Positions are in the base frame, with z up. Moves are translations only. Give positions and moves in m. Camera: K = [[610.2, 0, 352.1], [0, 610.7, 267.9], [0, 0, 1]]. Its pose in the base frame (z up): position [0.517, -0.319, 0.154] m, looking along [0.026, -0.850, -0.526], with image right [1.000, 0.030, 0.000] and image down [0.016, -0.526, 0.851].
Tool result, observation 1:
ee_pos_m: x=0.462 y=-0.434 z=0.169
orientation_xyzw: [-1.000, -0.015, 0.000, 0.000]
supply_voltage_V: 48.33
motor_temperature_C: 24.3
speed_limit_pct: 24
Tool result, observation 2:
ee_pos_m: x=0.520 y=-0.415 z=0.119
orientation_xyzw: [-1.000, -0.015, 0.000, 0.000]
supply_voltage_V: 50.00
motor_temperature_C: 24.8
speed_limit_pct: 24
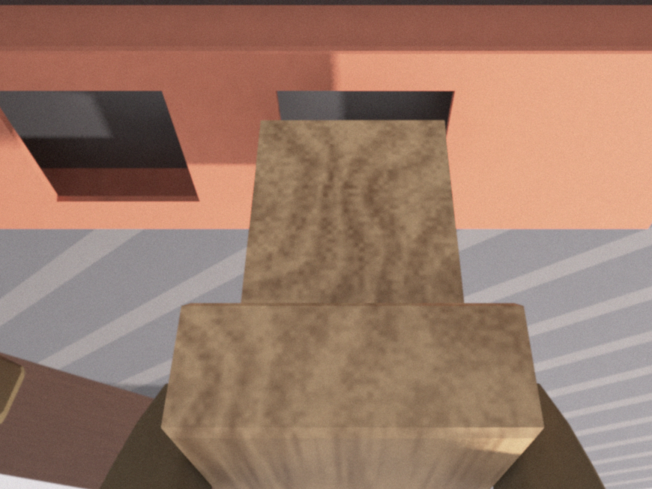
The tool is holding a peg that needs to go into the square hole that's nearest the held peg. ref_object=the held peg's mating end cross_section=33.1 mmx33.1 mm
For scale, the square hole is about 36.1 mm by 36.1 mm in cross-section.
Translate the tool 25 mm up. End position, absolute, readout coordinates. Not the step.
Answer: x=0.520 y=-0.415 z=0.144
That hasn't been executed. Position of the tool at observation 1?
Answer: x=0.462 y=-0.434 z=0.169
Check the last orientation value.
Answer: [-1.000, -0.015, 0.000, 0.000]
